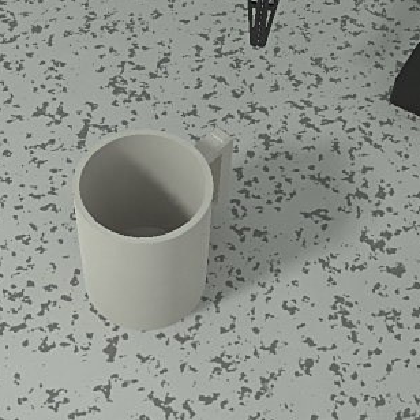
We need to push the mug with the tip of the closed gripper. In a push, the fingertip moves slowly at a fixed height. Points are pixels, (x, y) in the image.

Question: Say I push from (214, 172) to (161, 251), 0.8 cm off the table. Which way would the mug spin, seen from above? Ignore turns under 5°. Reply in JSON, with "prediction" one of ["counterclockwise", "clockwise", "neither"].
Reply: {"prediction": "neither"}
